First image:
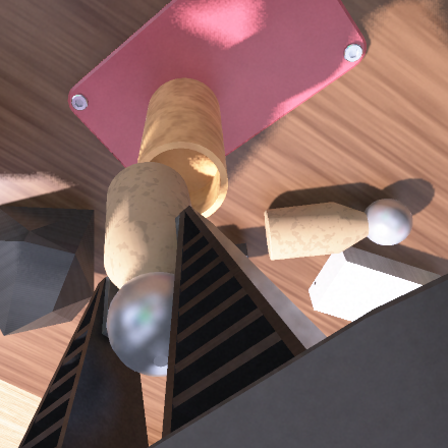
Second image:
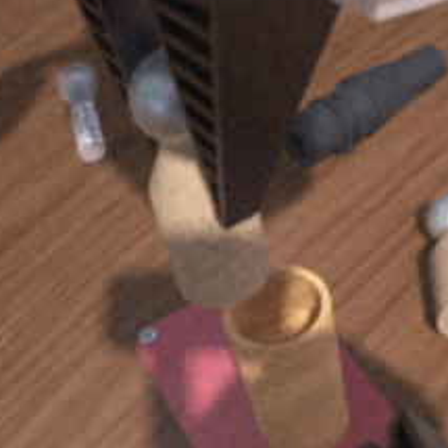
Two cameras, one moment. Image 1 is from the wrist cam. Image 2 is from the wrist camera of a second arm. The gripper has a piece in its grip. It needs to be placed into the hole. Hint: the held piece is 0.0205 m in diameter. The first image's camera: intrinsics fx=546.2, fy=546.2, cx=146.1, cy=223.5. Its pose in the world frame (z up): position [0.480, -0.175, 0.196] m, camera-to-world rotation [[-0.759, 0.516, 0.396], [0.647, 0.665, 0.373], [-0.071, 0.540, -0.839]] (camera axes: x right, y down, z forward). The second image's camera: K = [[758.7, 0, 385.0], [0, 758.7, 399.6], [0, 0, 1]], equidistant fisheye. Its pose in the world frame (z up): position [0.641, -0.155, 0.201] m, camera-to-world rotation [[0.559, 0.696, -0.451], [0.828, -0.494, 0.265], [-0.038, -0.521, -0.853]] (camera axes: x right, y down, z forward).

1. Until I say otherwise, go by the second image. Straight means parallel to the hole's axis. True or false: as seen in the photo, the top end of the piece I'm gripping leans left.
False

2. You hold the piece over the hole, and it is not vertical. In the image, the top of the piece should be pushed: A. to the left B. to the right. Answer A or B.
A

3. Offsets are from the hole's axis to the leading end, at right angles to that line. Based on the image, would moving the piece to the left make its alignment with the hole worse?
Yes

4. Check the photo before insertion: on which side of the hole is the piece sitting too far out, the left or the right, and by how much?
The left, 10 mm

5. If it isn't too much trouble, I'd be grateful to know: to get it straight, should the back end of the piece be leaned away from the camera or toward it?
Toward

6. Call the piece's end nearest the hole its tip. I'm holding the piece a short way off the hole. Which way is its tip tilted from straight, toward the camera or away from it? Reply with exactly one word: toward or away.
toward

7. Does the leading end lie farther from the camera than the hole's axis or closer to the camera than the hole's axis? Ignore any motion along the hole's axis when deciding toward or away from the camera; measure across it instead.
Closer

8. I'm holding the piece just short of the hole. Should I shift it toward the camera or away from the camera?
I should shift it away from the camera.

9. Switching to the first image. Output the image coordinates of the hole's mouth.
x=180, y=184

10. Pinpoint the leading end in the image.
x=147, y=198

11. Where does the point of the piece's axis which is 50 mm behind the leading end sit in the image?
x=159, y=339

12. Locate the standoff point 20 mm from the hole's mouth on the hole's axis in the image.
x=179, y=222

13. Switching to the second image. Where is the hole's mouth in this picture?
x=275, y=306

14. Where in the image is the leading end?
x=224, y=276

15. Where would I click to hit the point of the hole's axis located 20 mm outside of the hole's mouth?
x=262, y=251

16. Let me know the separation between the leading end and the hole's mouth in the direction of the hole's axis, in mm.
20 mm

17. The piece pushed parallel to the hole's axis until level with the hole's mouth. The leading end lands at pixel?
x=241, y=331

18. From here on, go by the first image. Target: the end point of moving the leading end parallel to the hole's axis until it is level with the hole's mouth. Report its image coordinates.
x=152, y=162

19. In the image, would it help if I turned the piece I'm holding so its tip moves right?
Yes

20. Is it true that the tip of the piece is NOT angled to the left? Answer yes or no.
no
